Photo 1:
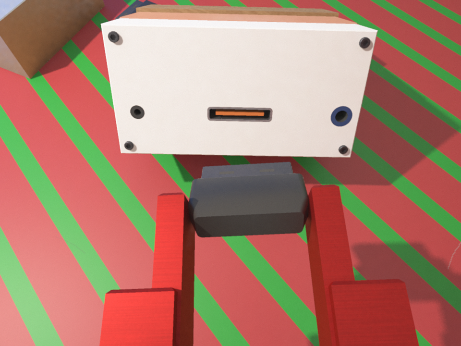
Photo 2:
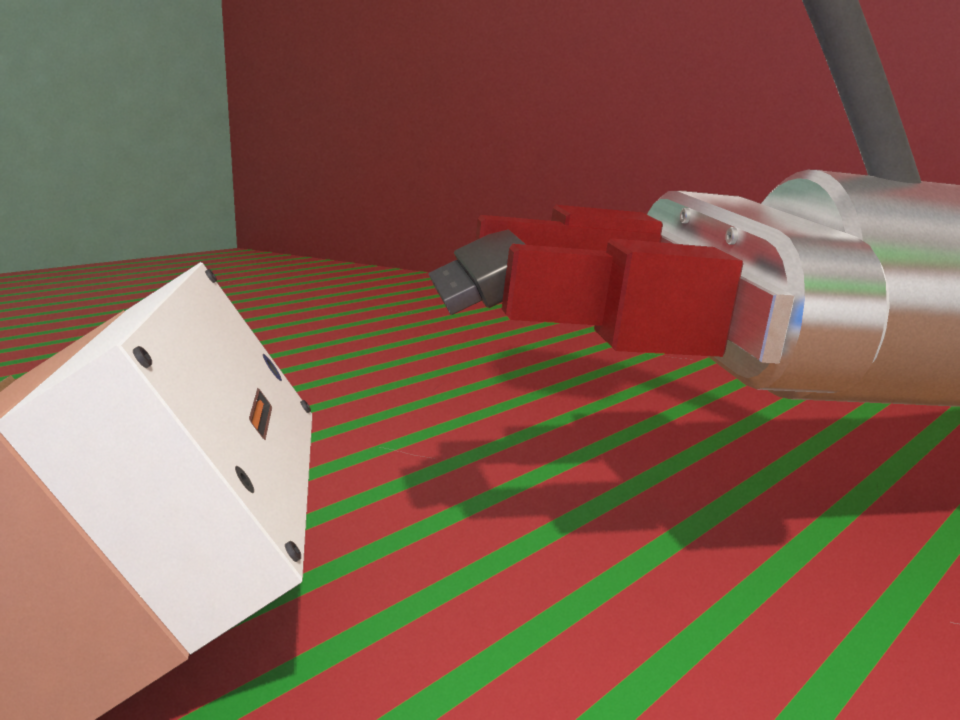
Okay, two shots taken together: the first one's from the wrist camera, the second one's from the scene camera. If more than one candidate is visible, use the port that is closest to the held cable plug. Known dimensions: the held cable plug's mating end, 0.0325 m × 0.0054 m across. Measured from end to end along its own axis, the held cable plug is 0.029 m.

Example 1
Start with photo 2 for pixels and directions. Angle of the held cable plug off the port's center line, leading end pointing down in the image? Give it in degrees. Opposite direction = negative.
-7
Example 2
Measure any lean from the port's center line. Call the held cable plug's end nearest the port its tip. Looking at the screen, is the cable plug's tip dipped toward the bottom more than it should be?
No
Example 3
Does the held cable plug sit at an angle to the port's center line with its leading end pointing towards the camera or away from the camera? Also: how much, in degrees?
1 degree towards
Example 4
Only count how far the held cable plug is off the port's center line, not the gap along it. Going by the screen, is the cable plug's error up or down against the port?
The error is up on the screen.
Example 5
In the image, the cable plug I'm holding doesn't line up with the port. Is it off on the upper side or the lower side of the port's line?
upper
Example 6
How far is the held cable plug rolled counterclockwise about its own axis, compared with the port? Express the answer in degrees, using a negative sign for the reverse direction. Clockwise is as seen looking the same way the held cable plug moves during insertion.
+5
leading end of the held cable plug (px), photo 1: [246, 169]
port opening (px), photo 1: [239, 114]
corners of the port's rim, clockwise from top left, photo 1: [209, 108], [270, 109], [269, 120], [209, 118]
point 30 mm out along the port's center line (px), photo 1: [241, 136]
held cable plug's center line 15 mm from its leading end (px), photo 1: [247, 196]
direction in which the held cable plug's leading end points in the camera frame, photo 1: [0.01, -0.59, 0.81]
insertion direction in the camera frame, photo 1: [0.00, -0.48, 0.87]
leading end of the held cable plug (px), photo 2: [438, 293]
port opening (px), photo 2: [261, 412]
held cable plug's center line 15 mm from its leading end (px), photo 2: [484, 271]
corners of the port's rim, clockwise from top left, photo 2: [259, 390], [270, 404], [262, 437], [250, 421]
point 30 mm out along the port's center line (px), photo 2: [346, 357]
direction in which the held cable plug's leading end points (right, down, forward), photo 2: [-0.90, 0.44, -0.03]
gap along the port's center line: 63.5 mm
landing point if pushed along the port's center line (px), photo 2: [259, 409]
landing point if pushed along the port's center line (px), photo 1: [242, 113]
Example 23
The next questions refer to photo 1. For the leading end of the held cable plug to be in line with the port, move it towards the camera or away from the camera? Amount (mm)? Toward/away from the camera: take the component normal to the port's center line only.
0.6 mm away
